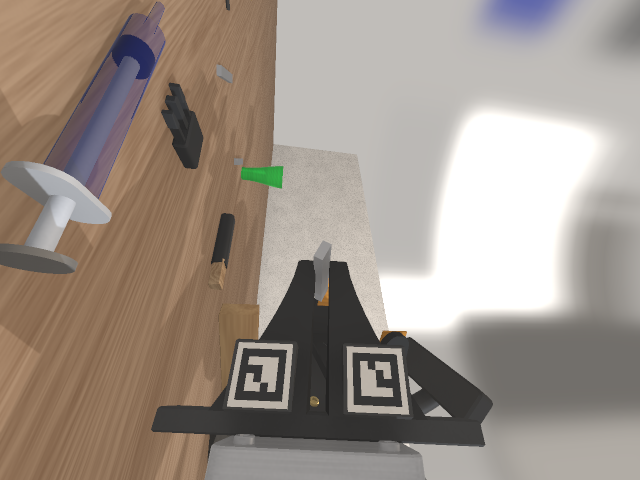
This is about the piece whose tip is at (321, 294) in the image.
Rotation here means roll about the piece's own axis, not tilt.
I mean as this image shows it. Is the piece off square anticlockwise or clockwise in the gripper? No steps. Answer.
Clockwise
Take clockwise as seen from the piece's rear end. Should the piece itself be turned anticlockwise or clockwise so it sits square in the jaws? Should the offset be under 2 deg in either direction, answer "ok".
Anticlockwise
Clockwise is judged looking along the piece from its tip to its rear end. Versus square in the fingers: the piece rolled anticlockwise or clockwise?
Anticlockwise
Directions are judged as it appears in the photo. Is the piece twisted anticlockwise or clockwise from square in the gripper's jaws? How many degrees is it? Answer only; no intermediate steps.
Clockwise, 25 deg
